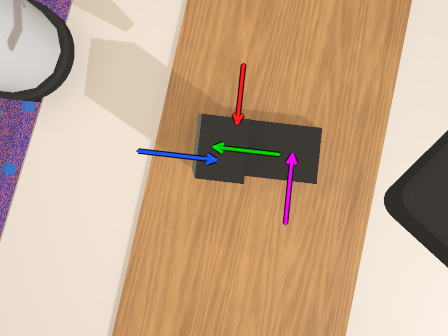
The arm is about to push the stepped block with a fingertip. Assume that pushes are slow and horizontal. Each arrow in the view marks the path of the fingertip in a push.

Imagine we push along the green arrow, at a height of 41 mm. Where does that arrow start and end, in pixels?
From [278, 154] to [214, 146]

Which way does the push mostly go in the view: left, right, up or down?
left

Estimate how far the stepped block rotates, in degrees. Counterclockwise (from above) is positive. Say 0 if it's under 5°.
0
